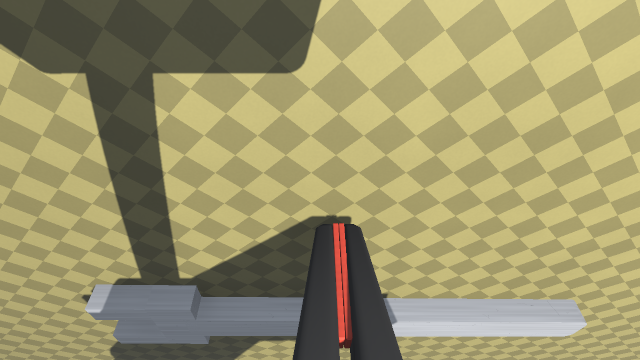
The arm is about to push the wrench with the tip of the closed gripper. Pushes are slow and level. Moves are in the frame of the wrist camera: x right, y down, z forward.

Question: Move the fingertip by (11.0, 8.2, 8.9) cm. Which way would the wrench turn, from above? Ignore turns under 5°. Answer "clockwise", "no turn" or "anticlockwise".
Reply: clockwise

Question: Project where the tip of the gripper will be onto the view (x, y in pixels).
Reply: (505, 339)
